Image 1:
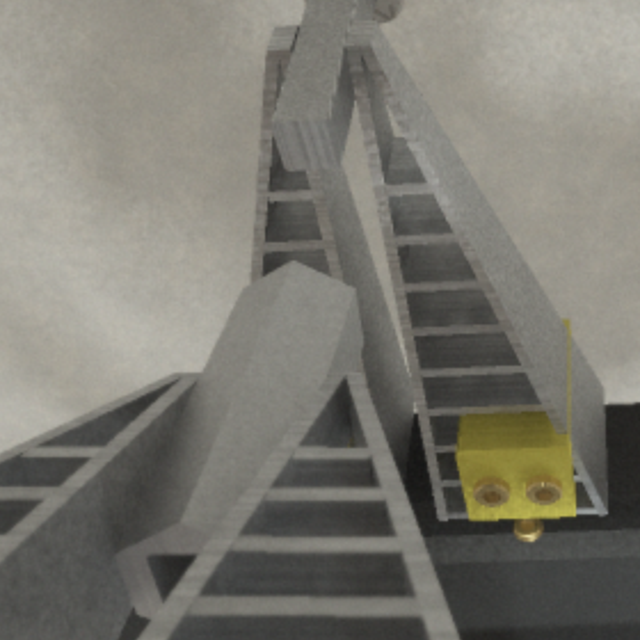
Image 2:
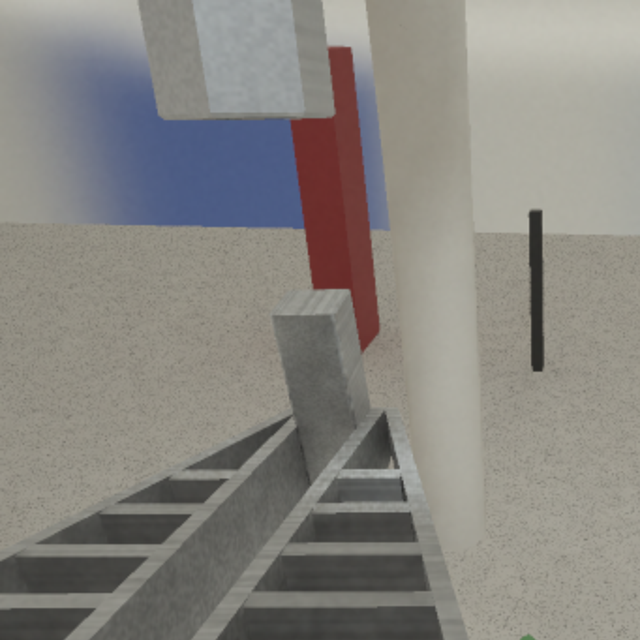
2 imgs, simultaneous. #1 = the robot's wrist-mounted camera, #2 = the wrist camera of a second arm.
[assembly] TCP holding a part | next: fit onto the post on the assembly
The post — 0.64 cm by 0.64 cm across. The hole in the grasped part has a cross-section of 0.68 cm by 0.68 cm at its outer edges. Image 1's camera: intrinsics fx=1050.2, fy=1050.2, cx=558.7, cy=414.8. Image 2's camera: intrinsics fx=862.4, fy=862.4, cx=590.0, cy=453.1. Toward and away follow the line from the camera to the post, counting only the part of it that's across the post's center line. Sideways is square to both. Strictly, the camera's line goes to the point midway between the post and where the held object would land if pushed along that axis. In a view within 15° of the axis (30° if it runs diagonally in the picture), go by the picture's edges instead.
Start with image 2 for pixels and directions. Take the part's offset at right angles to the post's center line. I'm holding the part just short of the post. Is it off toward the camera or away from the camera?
It's off toward the camera.
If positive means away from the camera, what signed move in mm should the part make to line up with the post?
+7 mm
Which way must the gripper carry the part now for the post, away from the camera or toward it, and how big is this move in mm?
Away from the camera, 7 mm.
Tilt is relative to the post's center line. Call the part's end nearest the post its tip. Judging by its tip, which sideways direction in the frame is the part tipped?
Left
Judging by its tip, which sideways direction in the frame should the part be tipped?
Right
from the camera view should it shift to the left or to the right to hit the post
to the right
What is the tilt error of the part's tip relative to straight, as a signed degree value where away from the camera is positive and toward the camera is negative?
-11°
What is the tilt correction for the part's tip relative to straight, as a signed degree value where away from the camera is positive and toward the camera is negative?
+11°
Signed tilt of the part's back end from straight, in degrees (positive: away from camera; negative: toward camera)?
+11°
